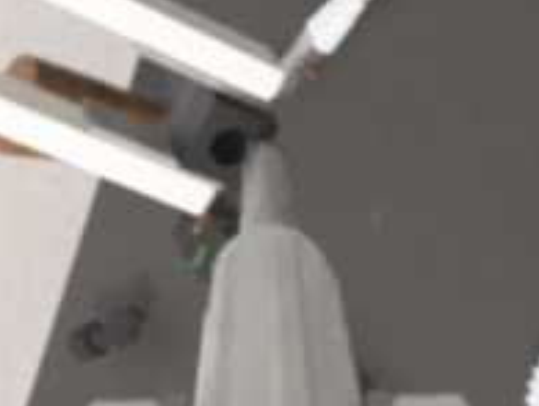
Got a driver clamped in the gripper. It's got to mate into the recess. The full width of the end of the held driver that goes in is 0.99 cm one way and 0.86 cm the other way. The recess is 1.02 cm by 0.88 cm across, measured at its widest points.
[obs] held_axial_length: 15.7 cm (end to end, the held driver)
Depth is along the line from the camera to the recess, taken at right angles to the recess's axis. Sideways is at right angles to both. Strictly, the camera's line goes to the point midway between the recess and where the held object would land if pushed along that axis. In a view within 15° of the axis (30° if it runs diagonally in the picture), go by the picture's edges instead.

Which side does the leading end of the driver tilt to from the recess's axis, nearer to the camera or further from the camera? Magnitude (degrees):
Further, 18.4°
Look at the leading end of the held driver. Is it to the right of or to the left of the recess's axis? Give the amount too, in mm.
Right, 6.3 mm
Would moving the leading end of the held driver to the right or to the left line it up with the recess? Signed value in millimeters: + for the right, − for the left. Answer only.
-6.3
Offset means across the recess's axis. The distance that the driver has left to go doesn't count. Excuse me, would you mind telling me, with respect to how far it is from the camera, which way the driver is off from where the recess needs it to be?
Too far from the camera
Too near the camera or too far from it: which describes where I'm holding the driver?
Too far from it.
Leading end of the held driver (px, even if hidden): (266, 157)
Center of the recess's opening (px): (229, 147)
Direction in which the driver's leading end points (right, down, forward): [0.02, -0.02, 1.00]
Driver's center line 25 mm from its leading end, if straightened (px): (295, 215)
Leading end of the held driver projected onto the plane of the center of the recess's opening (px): (264, 154)
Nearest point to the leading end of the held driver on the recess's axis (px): (231, 150)
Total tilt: 19.3°
